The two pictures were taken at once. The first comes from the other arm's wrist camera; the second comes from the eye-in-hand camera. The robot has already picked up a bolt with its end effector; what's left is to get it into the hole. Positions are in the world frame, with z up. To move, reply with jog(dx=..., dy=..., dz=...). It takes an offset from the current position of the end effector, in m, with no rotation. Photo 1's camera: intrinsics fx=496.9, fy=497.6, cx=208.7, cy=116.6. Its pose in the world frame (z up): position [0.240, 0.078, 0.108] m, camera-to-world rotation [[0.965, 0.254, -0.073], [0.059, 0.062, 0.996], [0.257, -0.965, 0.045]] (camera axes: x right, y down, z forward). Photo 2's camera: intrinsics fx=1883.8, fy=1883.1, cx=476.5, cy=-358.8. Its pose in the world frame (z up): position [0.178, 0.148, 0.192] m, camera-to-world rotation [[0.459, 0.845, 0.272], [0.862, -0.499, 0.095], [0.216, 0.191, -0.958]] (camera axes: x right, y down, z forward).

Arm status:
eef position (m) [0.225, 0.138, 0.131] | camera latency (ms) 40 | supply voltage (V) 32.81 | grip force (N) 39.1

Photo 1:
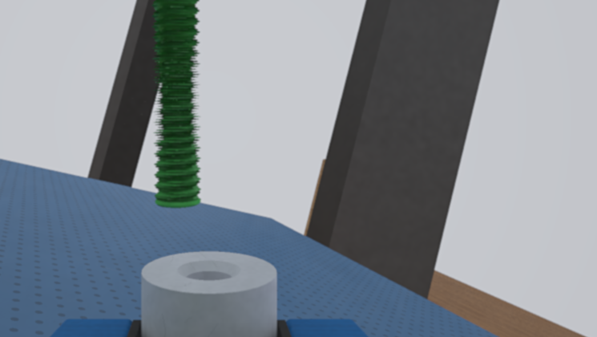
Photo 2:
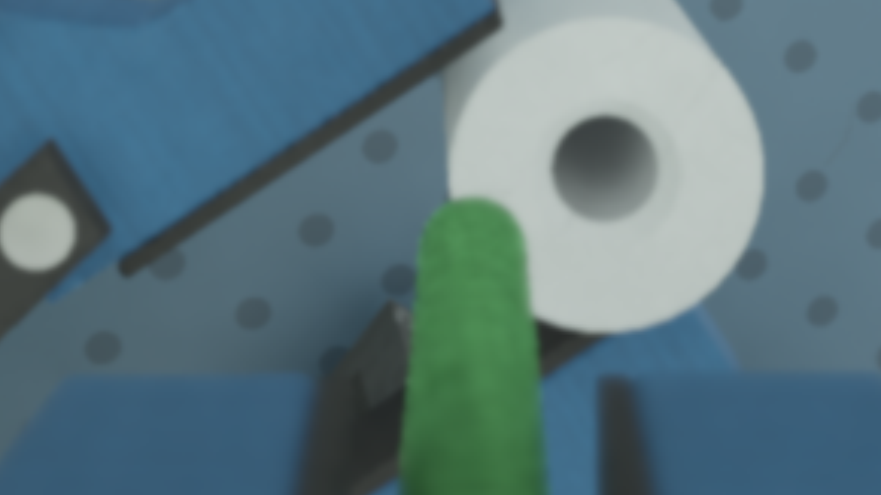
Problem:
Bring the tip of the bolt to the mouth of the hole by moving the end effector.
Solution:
jog(dx=0.006, dy=0.008, dz=-0.009)
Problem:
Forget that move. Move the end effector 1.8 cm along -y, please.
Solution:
jog(dx=0.000, dy=-0.018, dz=0.000)
